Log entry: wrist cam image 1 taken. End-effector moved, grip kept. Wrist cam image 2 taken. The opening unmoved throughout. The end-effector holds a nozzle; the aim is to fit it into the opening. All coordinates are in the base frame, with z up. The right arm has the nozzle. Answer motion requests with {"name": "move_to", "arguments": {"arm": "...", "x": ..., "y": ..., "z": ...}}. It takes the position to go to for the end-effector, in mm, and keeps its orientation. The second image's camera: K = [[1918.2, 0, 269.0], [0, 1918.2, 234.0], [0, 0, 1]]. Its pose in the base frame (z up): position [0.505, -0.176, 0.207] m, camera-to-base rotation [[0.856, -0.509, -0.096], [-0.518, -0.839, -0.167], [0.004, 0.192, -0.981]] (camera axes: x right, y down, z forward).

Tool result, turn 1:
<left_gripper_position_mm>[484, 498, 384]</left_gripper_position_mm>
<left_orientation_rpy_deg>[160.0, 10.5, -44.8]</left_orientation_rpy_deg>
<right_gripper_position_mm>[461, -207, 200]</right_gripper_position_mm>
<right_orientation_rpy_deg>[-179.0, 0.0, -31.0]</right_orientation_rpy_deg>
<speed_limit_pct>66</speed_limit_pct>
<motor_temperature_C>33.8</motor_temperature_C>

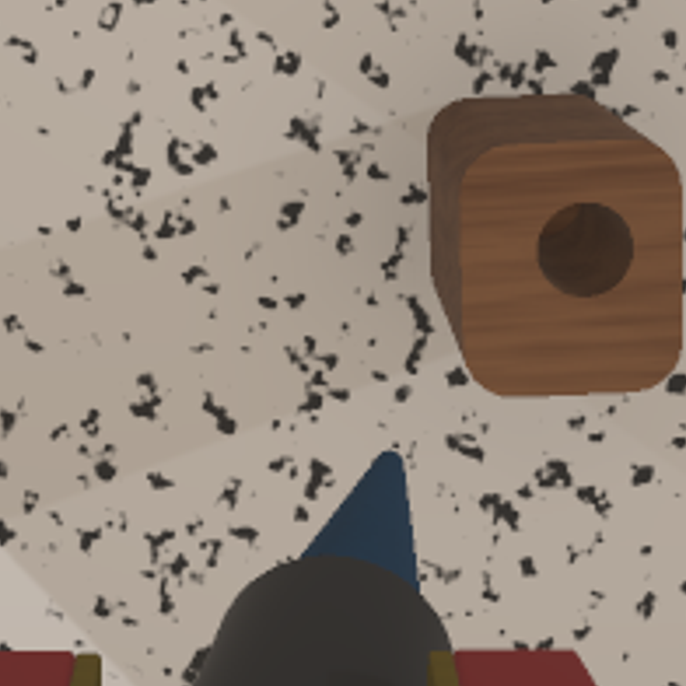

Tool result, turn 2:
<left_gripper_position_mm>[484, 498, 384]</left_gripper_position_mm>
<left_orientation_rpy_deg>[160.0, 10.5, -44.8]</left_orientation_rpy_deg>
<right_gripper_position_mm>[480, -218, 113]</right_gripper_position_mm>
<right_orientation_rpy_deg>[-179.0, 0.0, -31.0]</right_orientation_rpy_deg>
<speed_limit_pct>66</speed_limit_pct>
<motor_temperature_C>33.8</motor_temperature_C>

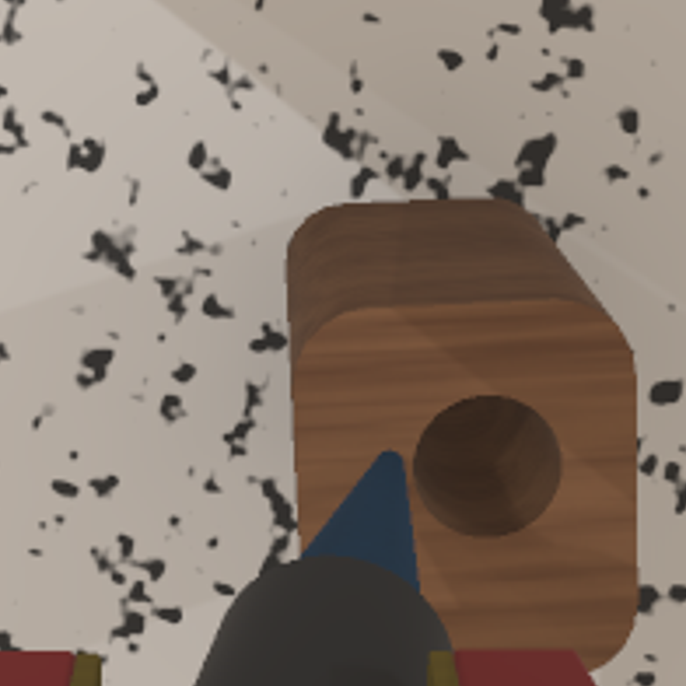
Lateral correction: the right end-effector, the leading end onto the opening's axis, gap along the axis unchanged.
{"name": "move_to", "arguments": {"arm": "right", "x": 487, "y": -222, "z": 113}}
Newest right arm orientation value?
[-179.0, 0.0, -31.0]
